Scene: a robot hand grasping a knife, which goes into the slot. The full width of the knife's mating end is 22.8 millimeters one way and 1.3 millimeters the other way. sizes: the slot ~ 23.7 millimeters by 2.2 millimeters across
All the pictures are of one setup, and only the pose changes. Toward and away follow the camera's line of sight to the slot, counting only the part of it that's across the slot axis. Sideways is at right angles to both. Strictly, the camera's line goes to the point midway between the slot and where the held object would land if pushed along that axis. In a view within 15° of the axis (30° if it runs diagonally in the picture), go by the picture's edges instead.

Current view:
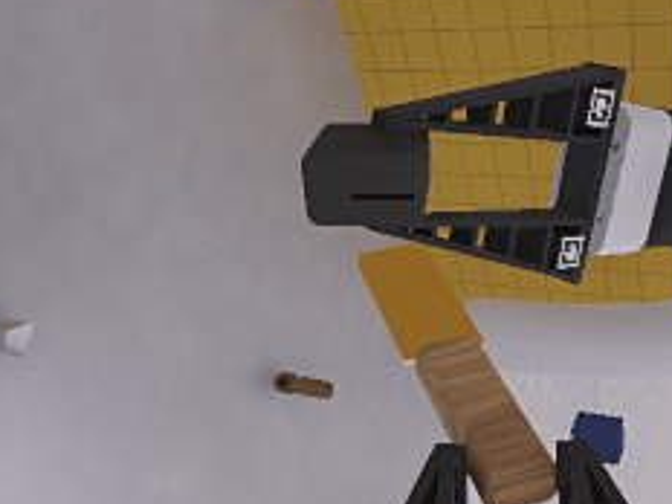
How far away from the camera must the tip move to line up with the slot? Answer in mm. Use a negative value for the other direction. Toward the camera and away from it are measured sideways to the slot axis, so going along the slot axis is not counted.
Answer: 2.6

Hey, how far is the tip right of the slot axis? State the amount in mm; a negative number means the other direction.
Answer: 6.8

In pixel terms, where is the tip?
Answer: (387, 249)

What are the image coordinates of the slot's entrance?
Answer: (381, 196)

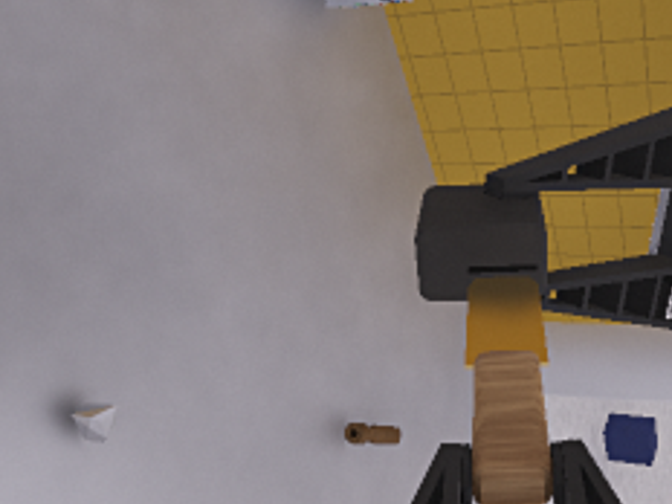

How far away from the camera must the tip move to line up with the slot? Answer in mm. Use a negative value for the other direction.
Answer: 0.0

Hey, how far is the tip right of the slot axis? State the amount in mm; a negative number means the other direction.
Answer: 0.0

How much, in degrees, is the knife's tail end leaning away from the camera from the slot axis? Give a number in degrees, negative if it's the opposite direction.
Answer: 0.0

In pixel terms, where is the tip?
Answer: (502, 277)

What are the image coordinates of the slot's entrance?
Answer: (502, 269)

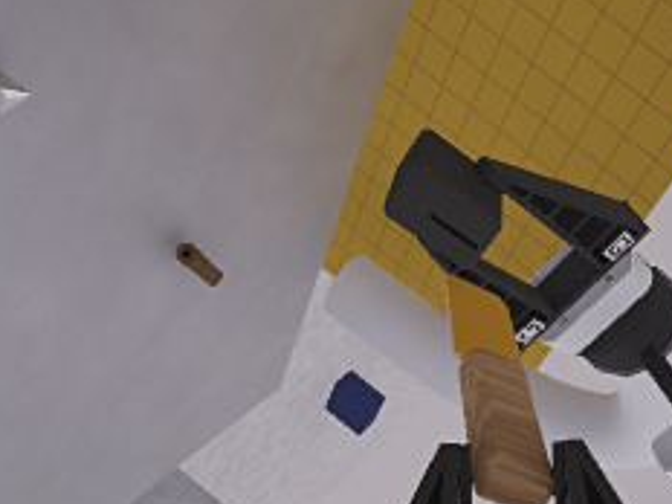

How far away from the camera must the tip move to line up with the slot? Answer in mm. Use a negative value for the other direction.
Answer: 9.8

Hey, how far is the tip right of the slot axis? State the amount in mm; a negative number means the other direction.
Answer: 9.8

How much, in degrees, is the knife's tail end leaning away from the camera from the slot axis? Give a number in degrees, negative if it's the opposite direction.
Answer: -4.5

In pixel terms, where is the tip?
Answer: (474, 286)

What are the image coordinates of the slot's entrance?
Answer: (454, 231)

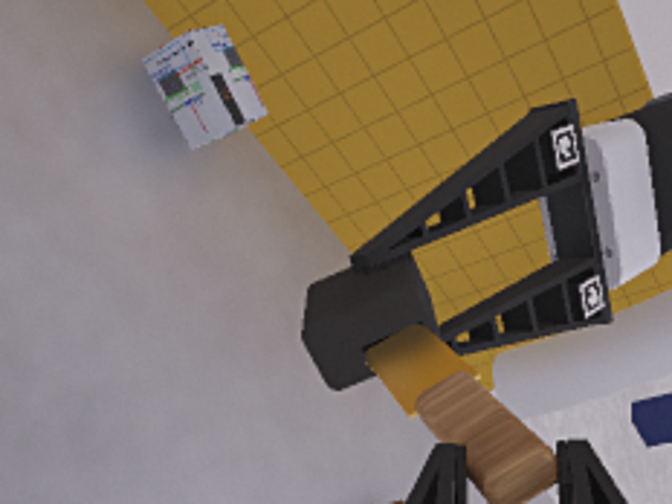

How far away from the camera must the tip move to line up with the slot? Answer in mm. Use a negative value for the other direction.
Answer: 3.2

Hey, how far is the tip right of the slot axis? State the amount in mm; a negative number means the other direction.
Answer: -1.0

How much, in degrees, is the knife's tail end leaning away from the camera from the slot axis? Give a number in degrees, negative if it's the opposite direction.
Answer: -5.5

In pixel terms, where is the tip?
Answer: (389, 337)

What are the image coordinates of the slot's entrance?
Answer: (392, 337)

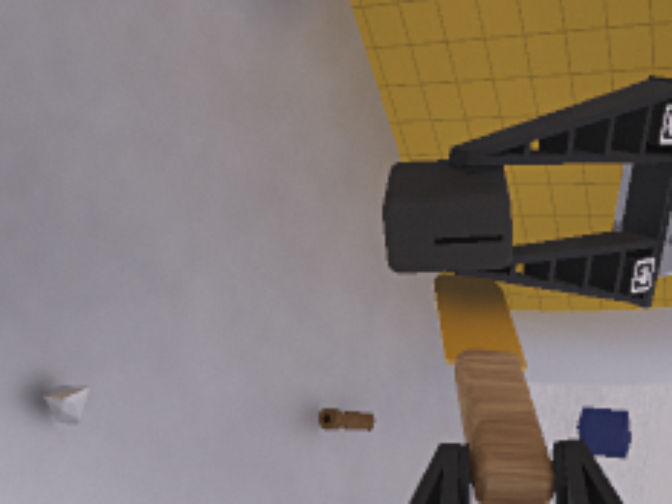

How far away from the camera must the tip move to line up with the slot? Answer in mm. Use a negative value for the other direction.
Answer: -5.1

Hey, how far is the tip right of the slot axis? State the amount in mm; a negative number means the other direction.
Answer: -1.7

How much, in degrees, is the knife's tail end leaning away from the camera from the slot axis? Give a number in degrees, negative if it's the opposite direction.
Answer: 0.4

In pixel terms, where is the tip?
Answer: (465, 277)

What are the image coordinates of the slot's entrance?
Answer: (468, 239)

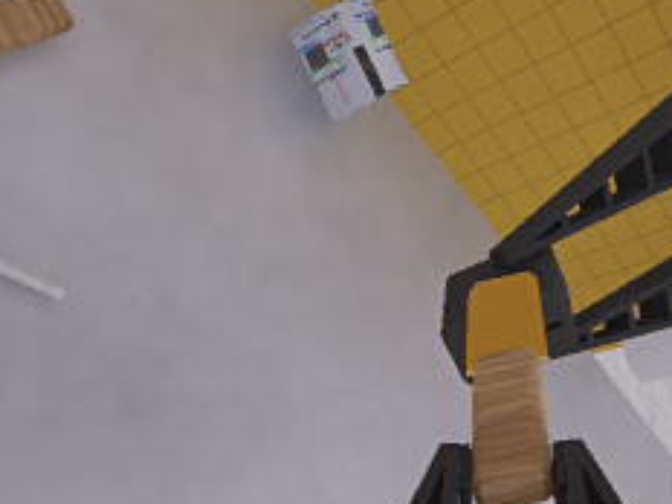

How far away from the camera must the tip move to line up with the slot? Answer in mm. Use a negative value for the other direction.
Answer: 23.1

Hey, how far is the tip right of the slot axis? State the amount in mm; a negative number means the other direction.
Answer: -7.7

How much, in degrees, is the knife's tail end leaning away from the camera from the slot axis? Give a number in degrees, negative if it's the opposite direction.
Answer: 0.0

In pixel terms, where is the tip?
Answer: (502, 277)

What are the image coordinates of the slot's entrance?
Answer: (529, 335)

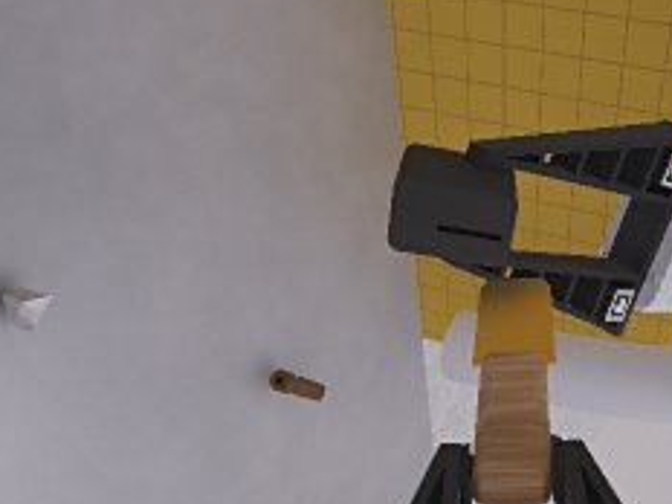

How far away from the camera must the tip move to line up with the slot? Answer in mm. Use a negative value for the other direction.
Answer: -6.4

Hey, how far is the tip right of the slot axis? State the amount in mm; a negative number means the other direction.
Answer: 15.3

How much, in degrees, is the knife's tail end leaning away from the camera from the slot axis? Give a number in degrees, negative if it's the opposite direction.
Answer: -0.4

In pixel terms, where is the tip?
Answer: (515, 279)

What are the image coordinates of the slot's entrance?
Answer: (470, 233)

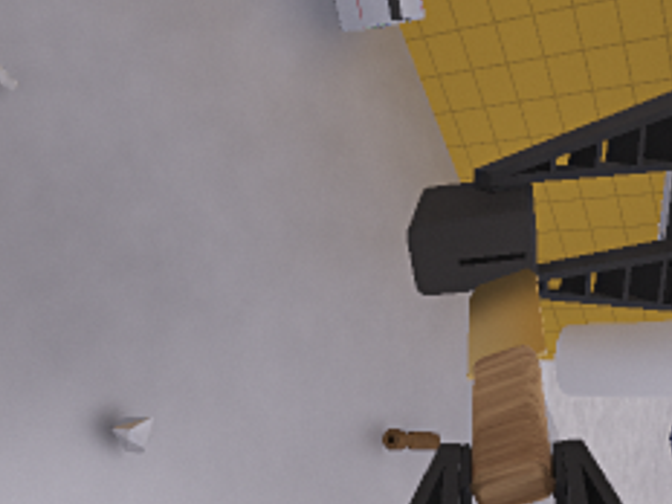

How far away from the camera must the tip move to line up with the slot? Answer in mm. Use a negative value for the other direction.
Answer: 0.5

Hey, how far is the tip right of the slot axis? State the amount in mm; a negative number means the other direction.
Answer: 4.0

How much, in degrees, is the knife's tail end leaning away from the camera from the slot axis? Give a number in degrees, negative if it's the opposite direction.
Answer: 0.8

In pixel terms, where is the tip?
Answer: (502, 277)

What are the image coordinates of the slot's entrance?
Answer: (492, 259)
